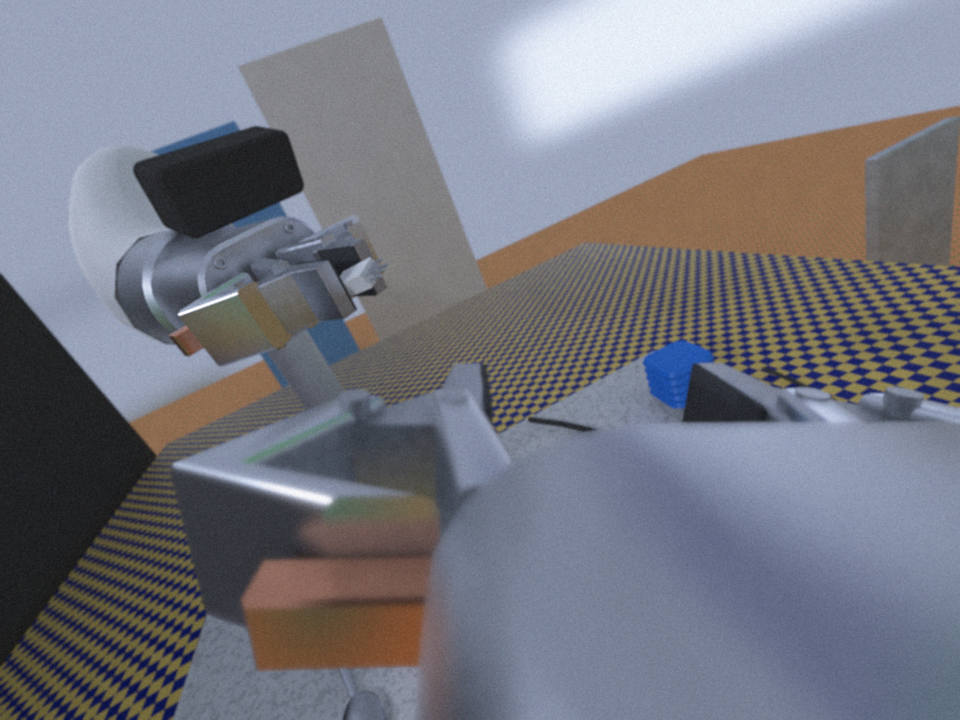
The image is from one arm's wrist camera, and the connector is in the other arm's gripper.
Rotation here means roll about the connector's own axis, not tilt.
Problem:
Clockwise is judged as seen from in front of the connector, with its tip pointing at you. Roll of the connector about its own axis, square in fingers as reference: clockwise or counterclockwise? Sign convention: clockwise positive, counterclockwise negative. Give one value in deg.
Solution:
-19.7
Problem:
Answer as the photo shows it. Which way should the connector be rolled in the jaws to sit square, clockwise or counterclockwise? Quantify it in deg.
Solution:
19.7° clockwise
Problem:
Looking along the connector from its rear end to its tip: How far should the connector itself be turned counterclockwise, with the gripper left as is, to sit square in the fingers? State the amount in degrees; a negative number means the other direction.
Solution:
+19.7
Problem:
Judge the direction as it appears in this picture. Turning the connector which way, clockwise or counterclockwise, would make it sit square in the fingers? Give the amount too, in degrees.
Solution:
19.7° clockwise
